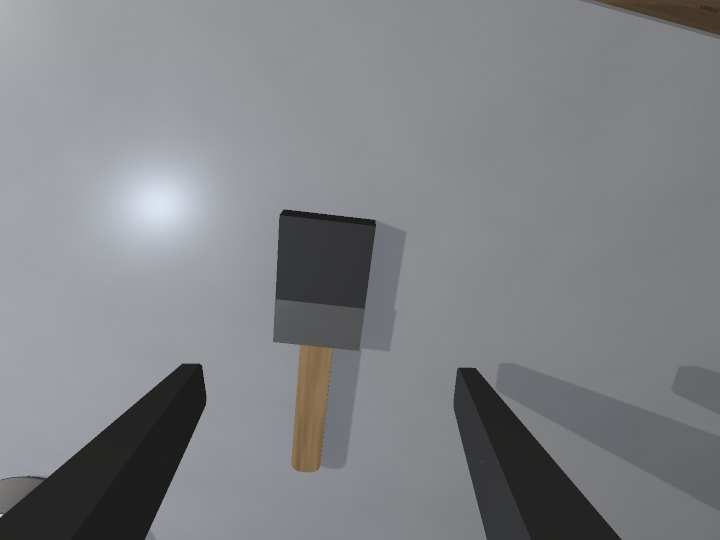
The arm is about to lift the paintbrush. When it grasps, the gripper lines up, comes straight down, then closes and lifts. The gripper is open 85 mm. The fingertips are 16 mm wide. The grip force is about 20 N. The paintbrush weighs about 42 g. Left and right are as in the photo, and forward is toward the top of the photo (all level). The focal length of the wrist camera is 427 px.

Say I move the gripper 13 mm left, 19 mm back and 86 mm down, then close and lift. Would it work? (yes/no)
yes

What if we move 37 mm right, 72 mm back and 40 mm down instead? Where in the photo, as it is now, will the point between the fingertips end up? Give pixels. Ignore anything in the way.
[414, 456]

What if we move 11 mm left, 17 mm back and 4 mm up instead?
[298, 431]

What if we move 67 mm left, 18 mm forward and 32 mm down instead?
[165, 295]

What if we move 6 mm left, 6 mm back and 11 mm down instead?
[316, 379]
